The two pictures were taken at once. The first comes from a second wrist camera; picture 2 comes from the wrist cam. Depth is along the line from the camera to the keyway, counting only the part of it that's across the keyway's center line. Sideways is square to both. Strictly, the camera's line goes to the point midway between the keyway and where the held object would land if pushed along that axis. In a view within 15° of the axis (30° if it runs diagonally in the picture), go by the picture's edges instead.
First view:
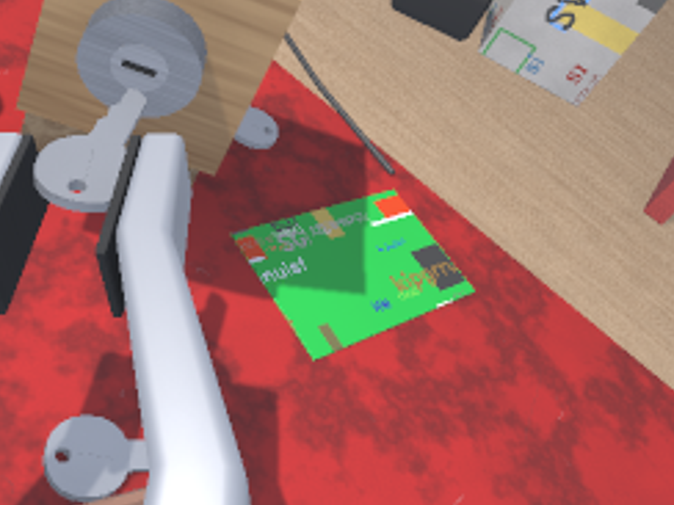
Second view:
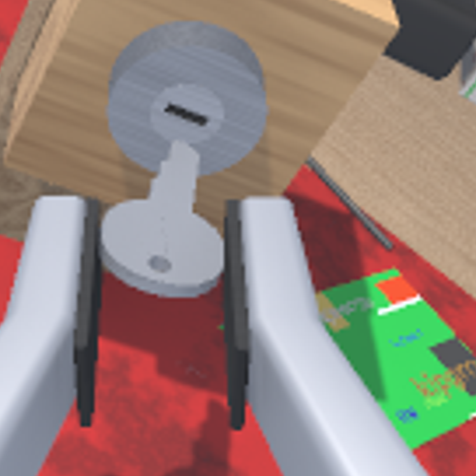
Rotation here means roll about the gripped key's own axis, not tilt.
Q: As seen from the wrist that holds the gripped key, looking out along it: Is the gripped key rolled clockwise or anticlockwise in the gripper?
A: Clockwise

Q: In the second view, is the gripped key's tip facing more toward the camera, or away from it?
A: Away
